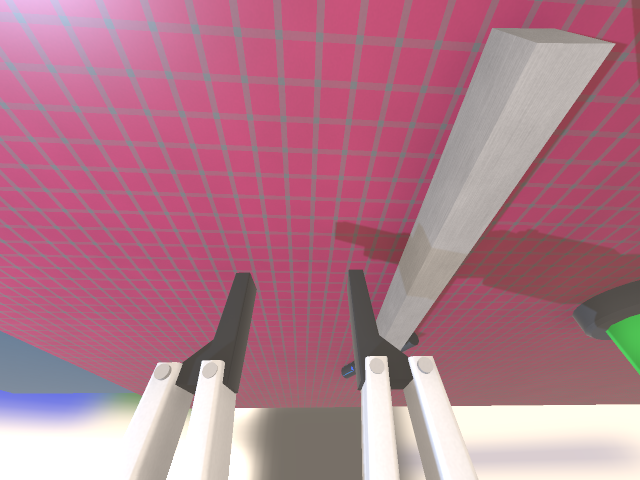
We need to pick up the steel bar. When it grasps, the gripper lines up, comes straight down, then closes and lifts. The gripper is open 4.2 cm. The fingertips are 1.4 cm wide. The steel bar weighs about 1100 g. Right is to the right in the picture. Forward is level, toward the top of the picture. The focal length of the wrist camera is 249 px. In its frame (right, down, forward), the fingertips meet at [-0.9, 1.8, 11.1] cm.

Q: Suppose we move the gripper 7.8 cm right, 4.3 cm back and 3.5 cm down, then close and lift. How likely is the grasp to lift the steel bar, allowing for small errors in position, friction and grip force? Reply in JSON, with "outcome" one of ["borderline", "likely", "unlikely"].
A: {"outcome": "likely"}

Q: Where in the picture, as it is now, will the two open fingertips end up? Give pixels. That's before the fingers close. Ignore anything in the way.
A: [390, 271] and [453, 269]
